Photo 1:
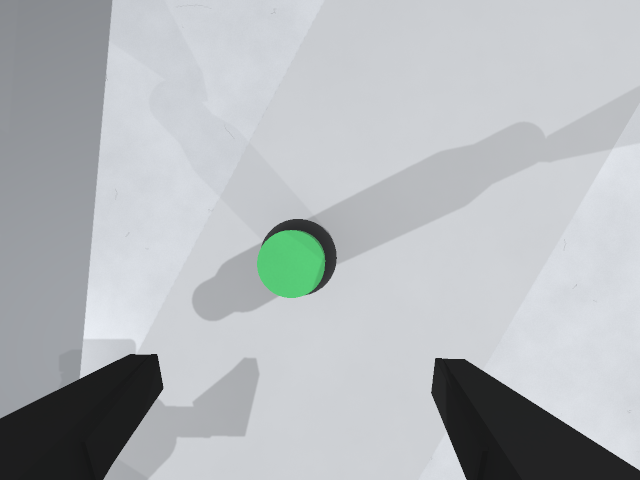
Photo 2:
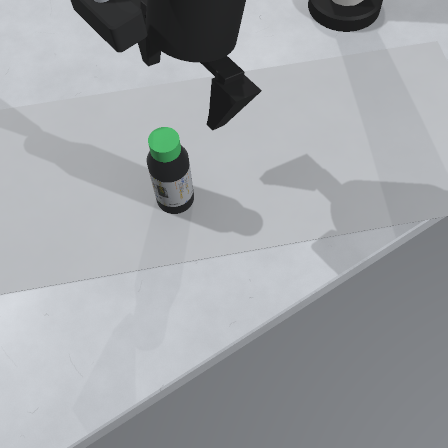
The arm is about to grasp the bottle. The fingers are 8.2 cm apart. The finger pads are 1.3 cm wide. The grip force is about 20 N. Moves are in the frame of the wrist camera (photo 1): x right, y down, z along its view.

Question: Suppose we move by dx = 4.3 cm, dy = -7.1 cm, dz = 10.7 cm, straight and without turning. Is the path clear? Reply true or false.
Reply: false

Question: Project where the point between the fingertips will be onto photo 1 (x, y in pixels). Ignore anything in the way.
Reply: (376, 191)

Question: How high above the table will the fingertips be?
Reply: 2.6 cm

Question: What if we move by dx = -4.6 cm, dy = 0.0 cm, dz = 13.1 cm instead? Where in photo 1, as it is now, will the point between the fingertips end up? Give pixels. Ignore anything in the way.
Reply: (245, 295)

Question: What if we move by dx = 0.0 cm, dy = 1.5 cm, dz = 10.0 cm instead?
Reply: (308, 329)
